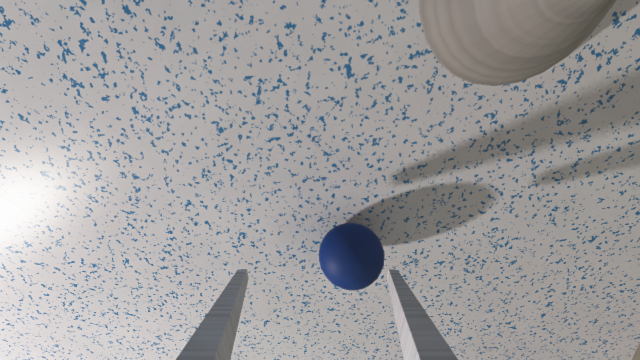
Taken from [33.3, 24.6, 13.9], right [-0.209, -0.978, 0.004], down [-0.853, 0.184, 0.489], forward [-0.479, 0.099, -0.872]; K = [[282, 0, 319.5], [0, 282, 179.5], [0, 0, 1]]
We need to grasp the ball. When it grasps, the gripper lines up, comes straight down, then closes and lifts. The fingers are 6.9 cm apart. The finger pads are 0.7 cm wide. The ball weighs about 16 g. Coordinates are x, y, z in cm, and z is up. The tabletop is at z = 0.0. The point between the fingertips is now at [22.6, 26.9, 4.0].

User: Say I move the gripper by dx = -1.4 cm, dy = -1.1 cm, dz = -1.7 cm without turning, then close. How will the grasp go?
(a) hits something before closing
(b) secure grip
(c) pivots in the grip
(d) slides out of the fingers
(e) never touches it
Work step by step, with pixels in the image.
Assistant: Open fingertips: [282, 263] and [403, 264]
Their height above the table: 2.2 cm
Way in: clear.
The fingers overlap it by 1.5 cm from their tips.
Width at the pads: 3.5 cm
Once gripped, the pads press on it about 10° from head-on.
Weight: about 16 g
Center of mass: [351, 255], 0.3 cm horizontally from the middle of where it's gripped
The pads can hold that.
Answer: b

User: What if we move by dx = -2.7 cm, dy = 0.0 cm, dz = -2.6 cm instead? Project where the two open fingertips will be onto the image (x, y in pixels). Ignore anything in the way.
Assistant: [271, 270] and [382, 271]

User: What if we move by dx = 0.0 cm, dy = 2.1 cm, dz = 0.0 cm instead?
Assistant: [207, 279] and [345, 280]

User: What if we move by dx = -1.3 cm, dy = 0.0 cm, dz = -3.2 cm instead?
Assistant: [266, 247] and [378, 247]

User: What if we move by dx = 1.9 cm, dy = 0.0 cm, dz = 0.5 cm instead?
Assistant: [230, 253] and [386, 253]

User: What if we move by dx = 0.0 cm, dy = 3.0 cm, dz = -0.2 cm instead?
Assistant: [191, 279] and [327, 280]

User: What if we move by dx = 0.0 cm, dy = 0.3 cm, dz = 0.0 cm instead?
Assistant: [241, 274] and [380, 274]
